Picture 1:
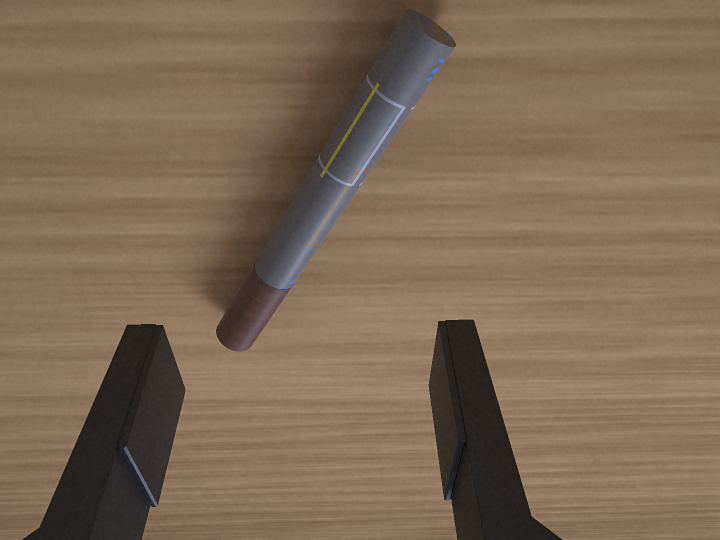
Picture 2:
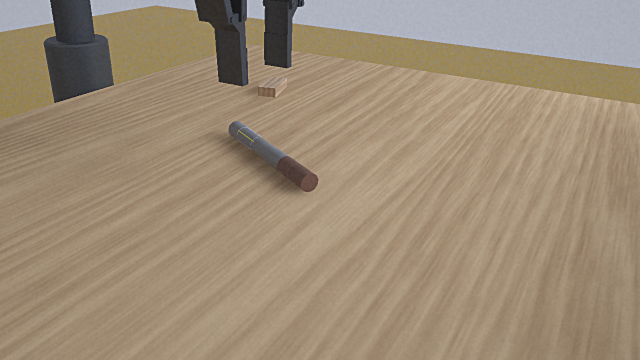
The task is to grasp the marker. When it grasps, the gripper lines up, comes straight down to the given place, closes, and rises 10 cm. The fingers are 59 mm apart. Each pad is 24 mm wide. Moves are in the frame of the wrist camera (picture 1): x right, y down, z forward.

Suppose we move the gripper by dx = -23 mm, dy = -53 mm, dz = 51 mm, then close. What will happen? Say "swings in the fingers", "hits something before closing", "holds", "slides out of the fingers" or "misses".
hits something before closing

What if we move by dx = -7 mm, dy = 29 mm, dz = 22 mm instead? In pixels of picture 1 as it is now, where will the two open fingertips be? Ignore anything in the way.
(177, 453) and (397, 449)
